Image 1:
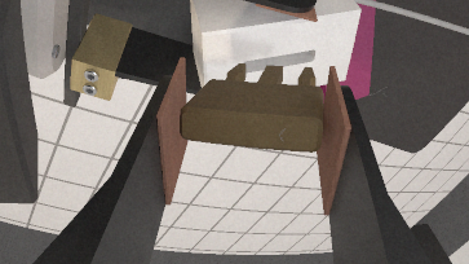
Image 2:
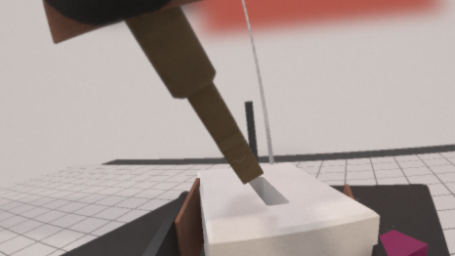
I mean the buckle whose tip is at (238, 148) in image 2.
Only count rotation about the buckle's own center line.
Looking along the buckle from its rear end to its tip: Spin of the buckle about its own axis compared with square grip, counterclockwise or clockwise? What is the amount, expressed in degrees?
counterclockwise, 2°

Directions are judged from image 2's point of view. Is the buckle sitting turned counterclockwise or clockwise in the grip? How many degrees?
counterclockwise, 2°
